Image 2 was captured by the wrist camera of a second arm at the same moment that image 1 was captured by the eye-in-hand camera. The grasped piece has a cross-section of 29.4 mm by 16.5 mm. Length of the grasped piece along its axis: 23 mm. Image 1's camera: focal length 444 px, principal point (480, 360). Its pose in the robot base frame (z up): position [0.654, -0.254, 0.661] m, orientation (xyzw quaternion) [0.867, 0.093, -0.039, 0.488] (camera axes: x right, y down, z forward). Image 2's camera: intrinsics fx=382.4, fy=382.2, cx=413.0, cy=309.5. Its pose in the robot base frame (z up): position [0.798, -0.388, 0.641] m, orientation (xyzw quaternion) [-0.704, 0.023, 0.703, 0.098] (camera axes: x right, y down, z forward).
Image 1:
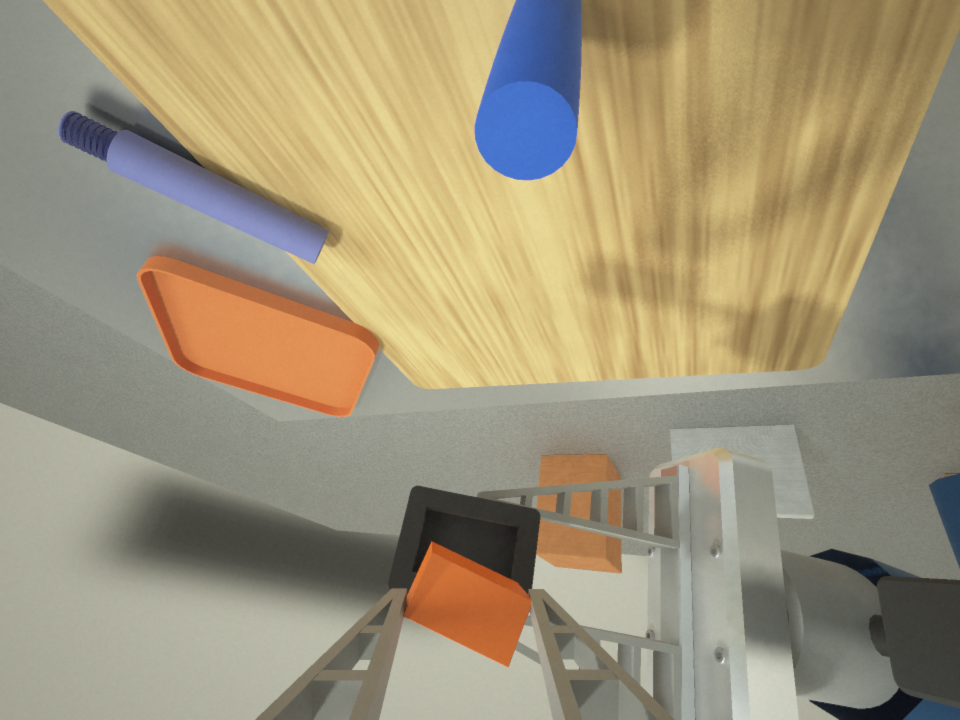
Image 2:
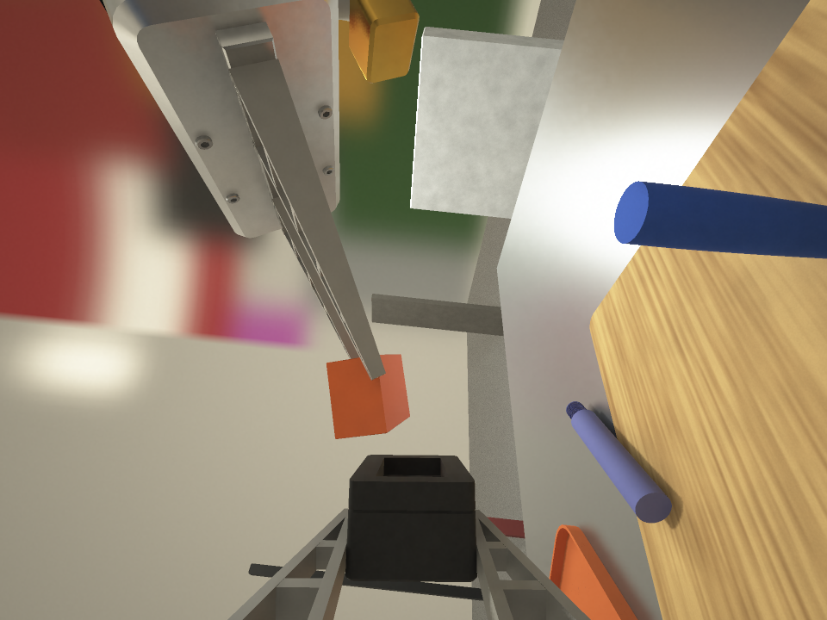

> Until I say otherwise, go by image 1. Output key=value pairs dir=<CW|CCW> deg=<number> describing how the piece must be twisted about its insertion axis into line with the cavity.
dir=CCW deg=13.4
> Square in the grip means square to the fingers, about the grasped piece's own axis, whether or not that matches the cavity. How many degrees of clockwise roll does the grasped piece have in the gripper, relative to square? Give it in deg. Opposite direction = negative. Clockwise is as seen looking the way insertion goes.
24.2
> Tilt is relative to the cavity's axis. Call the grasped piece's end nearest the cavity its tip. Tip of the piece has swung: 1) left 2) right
1
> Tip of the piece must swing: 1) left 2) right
2
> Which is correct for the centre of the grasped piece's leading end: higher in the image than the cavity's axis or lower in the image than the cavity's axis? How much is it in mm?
12 mm lower
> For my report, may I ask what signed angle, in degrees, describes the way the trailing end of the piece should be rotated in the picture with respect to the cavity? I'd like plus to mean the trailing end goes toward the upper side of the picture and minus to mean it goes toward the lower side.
+9.8°
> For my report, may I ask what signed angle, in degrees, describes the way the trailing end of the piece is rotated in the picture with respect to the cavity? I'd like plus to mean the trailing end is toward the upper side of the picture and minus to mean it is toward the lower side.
-9.8°
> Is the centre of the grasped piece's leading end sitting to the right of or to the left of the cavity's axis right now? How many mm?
2 mm left
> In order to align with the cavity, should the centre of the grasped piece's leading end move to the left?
no
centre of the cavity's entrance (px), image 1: (467, 548)
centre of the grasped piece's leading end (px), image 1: (463, 588)
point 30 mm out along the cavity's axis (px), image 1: (470, 542)
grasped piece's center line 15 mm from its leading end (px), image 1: (466, 600)
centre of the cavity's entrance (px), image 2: (412, 465)
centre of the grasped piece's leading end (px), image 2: (376, 426)
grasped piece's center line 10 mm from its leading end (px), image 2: (372, 396)
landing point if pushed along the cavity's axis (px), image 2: (375, 466)
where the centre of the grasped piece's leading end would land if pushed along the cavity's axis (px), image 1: (462, 587)
